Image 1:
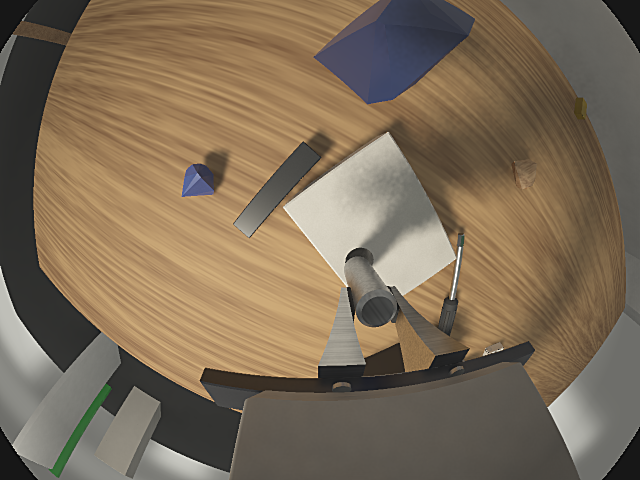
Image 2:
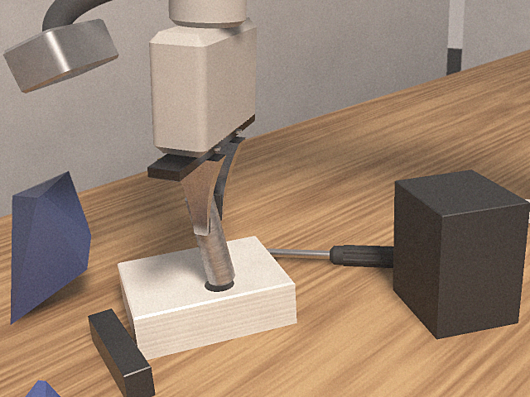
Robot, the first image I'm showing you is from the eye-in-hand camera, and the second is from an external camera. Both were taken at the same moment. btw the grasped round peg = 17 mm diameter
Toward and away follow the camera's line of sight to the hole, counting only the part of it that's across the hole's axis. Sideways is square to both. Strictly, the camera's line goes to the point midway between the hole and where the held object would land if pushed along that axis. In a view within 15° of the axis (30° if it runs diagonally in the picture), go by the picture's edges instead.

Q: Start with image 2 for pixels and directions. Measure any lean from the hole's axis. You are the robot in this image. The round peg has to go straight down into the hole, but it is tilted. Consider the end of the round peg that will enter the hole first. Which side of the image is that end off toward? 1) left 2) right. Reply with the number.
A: 2

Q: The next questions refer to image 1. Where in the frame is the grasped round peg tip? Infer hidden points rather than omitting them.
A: (356, 268)

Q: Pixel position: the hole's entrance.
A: (359, 261)

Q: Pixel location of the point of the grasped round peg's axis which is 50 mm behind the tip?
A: (373, 302)

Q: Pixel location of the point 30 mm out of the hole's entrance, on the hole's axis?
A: (368, 285)

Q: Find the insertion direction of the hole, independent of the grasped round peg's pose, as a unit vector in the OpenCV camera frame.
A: [0.00, -0.33, 0.94]

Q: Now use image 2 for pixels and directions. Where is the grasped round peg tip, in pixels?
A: (222, 281)

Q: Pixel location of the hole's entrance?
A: (219, 284)

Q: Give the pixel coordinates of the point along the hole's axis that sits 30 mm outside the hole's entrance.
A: (215, 240)

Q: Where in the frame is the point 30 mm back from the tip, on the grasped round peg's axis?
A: (210, 237)

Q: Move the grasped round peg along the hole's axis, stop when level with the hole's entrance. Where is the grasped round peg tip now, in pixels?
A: (223, 286)

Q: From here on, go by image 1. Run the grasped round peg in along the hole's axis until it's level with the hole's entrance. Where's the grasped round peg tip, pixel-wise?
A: (356, 266)

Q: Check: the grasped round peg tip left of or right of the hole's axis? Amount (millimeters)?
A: left, 3.2 mm

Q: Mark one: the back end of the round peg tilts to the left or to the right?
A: right

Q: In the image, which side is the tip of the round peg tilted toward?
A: Left
